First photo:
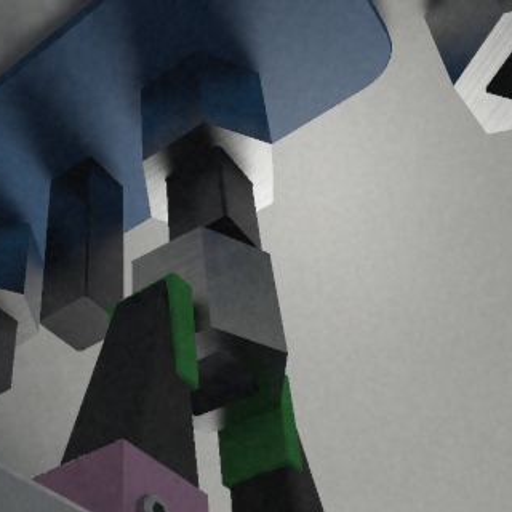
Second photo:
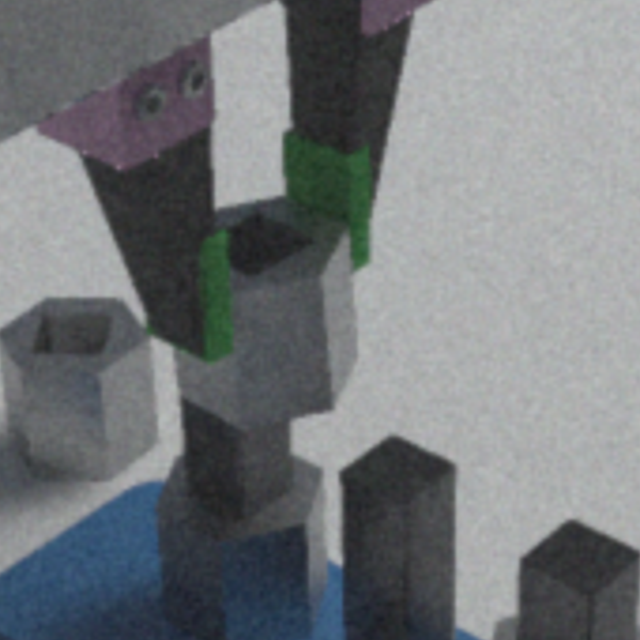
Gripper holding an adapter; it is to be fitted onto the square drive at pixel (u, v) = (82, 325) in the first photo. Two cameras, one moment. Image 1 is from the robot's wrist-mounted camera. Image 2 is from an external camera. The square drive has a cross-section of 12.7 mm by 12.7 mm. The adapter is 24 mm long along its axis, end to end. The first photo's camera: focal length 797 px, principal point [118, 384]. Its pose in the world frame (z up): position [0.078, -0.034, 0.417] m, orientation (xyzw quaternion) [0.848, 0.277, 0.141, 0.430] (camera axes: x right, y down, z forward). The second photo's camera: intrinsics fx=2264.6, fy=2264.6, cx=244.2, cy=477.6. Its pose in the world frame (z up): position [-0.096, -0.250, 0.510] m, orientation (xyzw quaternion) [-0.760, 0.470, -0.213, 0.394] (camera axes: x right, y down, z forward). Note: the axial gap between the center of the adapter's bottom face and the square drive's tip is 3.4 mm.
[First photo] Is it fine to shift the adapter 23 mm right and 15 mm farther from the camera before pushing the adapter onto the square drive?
No. That move goes the wrong way. Swing the adapter's back end 3 deg farther from the camera, pivoting on its leading end. Twist it 5 deg counterclockwise, as seen from its back end. Move the adapter 23 mm left and 15 mm farther from the camera. Then push it straight on.
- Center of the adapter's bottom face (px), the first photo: [199, 284]
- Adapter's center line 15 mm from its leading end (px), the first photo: [205, 345]
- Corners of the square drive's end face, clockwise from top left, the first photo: [37, 322], [84, 295], [126, 328], [79, 352]
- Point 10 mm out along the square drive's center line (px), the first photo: [80, 364]
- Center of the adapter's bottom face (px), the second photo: [269, 377]
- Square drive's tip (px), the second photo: [398, 468]
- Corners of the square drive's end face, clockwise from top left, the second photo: [336, 472], [392, 432], [459, 464], [404, 506]
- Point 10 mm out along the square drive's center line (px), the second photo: [397, 412]
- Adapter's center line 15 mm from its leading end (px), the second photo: [260, 294]
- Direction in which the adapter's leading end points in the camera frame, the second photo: [0.10, 0.79, 0.60]
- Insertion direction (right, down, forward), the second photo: [0.05, 0.80, 0.60]
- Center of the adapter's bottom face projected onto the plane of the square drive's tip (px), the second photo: [270, 395]
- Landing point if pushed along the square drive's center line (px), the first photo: [198, 271]
